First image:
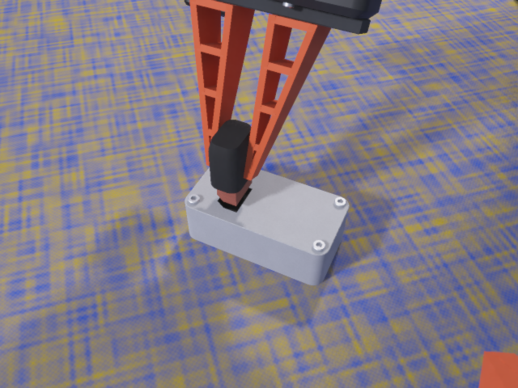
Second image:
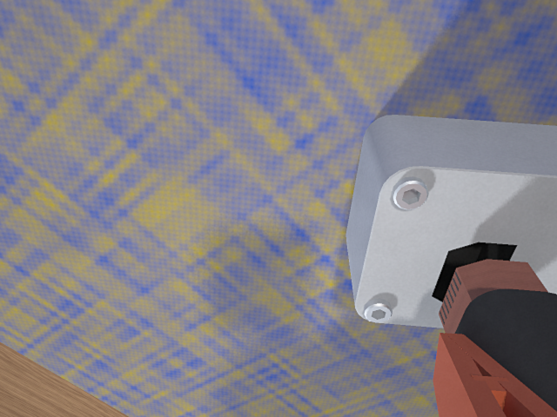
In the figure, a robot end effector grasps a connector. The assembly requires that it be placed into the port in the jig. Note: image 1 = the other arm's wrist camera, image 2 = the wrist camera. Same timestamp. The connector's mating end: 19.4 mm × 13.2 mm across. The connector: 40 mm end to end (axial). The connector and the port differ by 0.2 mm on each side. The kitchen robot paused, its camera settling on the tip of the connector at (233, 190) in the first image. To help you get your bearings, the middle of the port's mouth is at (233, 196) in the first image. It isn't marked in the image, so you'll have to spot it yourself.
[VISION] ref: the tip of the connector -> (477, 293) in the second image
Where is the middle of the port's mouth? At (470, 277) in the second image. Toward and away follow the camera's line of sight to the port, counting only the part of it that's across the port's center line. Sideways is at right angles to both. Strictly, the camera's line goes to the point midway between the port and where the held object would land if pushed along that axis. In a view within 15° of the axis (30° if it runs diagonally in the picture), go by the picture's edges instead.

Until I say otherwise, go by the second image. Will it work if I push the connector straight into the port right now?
Yes. It's lined up and straight, so push it straight in.
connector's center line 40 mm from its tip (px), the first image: (231, 134)
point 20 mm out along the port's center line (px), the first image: (232, 170)
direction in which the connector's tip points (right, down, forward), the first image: [-0.01, 0.68, 0.73]
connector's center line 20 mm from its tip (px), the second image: (519, 378)
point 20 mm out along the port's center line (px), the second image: (507, 353)
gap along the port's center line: 5 mm
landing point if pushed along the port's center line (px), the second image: (469, 277)
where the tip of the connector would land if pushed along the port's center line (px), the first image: (233, 196)

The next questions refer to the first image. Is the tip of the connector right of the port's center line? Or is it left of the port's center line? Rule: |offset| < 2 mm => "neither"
neither

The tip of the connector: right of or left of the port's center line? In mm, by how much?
0 mm
